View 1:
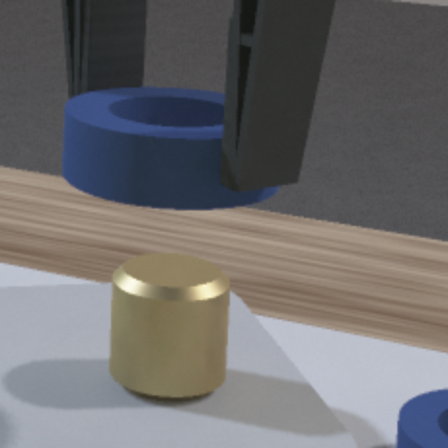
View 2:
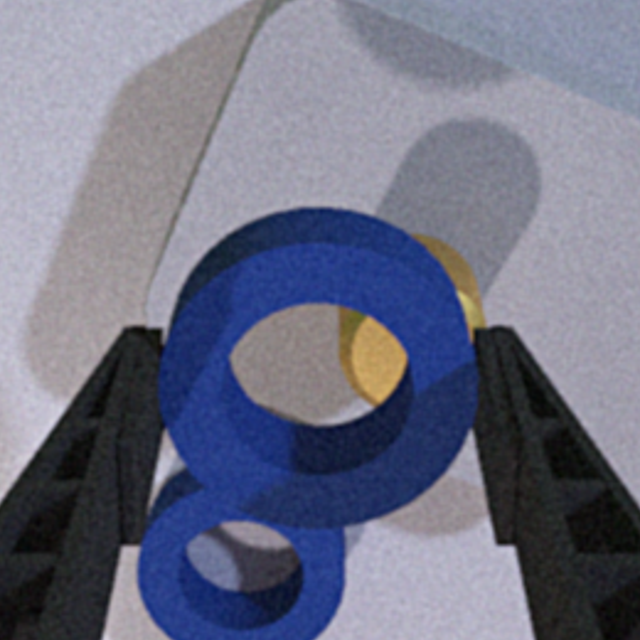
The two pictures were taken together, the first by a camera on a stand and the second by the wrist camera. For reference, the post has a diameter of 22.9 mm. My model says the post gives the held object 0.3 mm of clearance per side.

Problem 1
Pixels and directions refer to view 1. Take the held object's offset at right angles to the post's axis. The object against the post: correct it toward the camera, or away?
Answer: away
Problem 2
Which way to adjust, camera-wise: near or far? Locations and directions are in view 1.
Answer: Far.
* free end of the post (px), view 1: [171, 269]
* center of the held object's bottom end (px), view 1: [170, 178]
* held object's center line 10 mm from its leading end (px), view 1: [172, 125]
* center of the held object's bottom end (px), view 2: [318, 345]
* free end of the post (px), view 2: [415, 354]
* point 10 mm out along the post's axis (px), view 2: [418, 384]
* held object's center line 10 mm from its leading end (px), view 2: [318, 381]
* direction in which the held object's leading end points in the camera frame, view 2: [0.00, -0.33, 0.94]
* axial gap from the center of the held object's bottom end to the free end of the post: 24 mm
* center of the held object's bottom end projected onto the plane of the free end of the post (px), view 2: [320, 276]
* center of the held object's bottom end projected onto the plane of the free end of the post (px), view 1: [165, 304]
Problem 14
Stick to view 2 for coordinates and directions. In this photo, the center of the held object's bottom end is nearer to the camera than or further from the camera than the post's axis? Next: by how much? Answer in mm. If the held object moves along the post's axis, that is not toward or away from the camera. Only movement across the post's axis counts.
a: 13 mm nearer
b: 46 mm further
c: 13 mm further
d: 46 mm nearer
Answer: a
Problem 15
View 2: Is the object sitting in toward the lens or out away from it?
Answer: in
